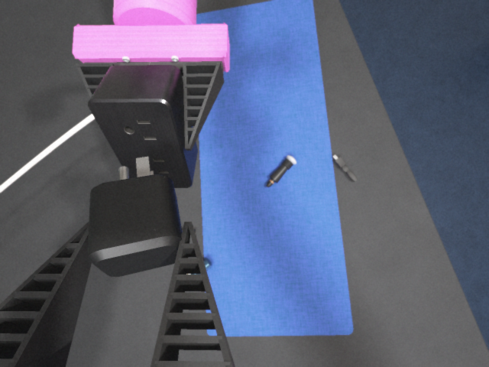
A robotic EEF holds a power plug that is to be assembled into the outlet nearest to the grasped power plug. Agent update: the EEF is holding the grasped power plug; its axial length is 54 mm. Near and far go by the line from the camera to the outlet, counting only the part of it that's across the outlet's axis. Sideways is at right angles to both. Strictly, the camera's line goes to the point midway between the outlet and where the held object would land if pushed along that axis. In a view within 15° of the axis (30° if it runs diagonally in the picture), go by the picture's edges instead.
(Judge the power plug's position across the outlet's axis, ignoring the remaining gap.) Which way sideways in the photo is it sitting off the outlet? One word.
right

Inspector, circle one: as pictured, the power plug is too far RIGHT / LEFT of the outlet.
Right

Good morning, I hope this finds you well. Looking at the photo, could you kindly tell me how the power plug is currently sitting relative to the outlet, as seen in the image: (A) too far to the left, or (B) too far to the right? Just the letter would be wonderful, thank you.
B

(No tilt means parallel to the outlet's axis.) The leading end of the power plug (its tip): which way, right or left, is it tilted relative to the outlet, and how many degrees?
Left, 17°

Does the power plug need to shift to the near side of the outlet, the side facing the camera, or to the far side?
far

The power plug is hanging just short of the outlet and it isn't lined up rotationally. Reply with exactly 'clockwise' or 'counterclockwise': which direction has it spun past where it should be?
clockwise
